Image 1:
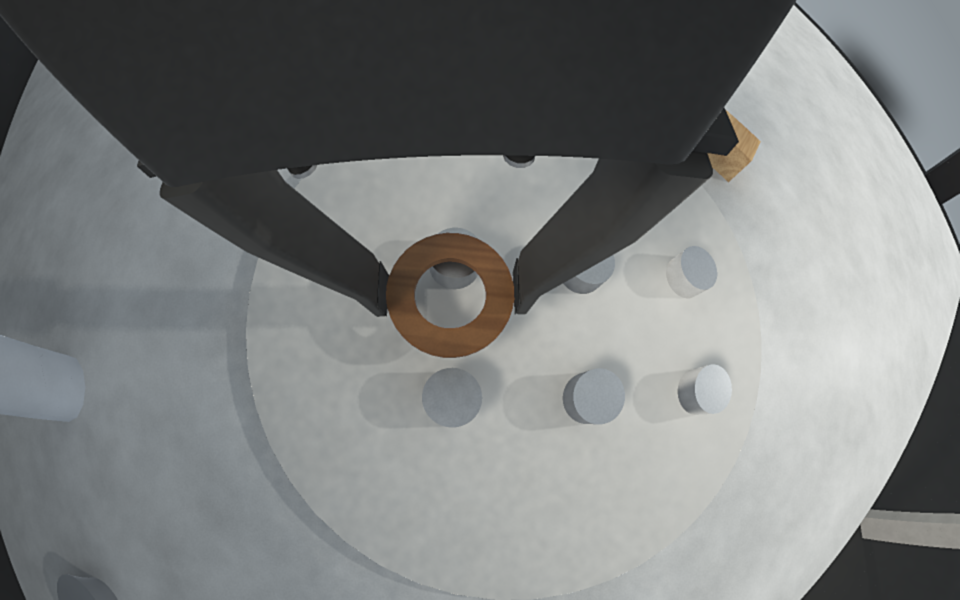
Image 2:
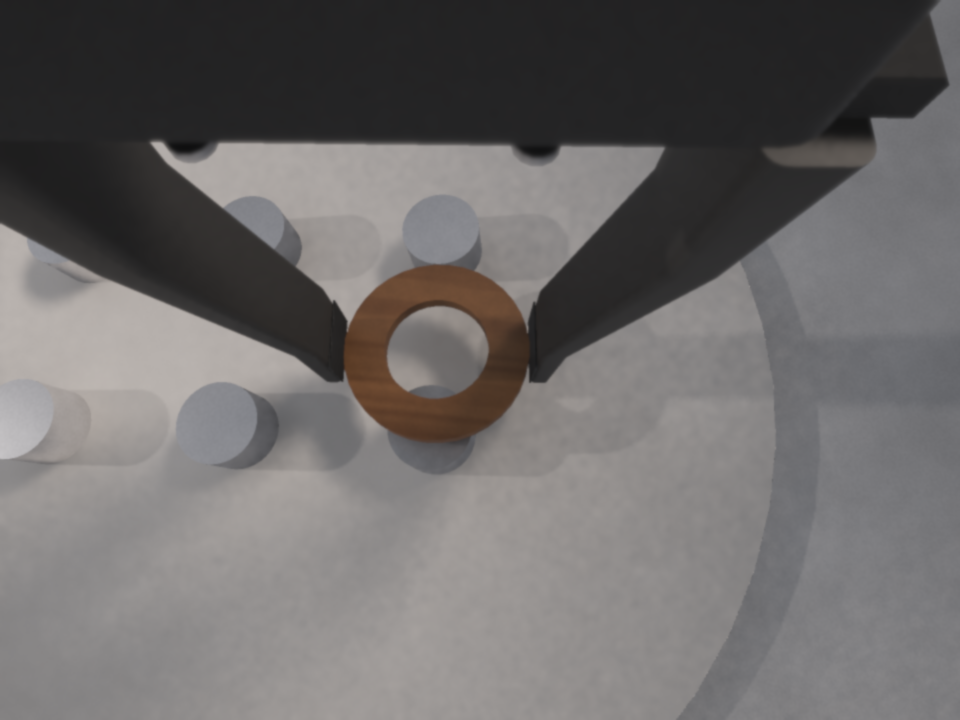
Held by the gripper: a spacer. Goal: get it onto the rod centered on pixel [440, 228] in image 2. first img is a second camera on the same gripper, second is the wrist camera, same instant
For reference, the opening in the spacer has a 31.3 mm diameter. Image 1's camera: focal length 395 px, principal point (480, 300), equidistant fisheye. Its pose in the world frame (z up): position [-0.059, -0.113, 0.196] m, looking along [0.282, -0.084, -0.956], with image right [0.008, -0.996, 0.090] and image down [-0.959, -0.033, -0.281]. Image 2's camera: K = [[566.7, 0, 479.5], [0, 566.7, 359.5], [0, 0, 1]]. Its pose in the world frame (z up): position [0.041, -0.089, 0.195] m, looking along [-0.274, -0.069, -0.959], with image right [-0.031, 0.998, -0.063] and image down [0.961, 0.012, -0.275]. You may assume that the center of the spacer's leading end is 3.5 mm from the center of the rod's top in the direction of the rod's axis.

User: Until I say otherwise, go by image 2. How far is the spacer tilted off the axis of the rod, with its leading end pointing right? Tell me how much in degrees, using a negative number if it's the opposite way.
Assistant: -2

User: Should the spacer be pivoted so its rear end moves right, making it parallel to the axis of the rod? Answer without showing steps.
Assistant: No

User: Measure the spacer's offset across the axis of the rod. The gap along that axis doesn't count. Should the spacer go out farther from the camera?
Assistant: Yes

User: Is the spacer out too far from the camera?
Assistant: No

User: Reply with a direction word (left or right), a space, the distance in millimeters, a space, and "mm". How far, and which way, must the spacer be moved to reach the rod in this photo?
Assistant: right 13.3 mm

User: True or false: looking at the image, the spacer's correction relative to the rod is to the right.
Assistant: True

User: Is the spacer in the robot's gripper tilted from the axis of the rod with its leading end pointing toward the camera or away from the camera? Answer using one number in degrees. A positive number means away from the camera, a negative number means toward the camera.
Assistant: -2

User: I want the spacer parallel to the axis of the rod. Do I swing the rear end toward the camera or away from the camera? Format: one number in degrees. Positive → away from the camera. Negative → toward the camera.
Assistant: -2
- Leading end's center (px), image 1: (450, 295)
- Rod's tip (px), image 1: (452, 397)
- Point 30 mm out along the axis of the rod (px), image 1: (453, 394)
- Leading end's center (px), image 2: (437, 353)
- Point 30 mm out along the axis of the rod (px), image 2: (426, 175)
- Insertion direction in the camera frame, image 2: [0.06, 0.28, 0.96]
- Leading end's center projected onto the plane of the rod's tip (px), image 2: (439, 356)
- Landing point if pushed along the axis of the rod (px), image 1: (450, 297)

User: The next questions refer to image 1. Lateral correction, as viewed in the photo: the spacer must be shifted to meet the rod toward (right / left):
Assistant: Right

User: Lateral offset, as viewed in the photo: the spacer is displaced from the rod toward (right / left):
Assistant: Left
